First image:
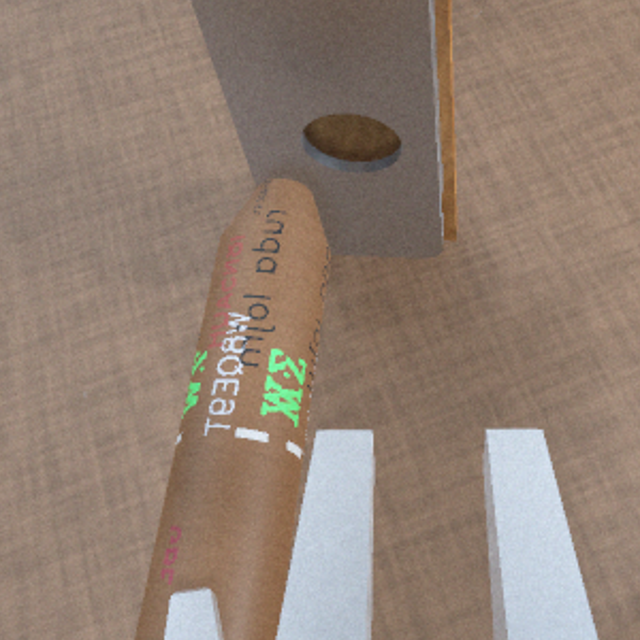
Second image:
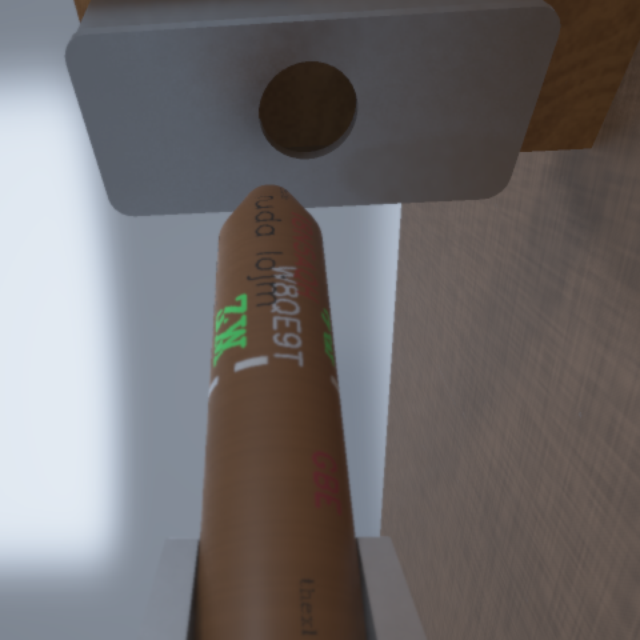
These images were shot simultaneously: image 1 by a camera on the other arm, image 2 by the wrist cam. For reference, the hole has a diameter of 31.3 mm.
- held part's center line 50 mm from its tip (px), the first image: (256, 359)
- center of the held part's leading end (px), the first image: (285, 193)
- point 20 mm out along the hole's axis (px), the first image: (344, 199)
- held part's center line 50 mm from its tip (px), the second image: (272, 325)
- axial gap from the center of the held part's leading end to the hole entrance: 27.2 mm
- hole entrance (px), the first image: (351, 144)
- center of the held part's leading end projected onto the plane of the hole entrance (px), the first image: (298, 117)
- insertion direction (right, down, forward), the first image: [0.08, -0.83, 0.55]
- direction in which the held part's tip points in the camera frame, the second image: [-0.01, -0.80, 0.60]
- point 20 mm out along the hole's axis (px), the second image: (311, 148)
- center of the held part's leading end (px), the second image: (269, 207)
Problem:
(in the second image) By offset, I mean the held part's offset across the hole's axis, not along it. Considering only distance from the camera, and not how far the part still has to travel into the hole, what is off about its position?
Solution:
It is too far from the camera
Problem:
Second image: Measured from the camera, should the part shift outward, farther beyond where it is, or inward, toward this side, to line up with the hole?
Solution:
Inward
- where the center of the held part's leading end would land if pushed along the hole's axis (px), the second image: (268, 157)
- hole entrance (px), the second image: (308, 113)
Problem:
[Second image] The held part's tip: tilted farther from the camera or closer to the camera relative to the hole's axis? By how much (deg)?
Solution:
0°
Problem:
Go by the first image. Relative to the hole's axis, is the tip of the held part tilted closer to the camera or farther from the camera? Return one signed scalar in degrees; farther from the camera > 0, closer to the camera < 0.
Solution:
0
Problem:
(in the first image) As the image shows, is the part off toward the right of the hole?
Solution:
No
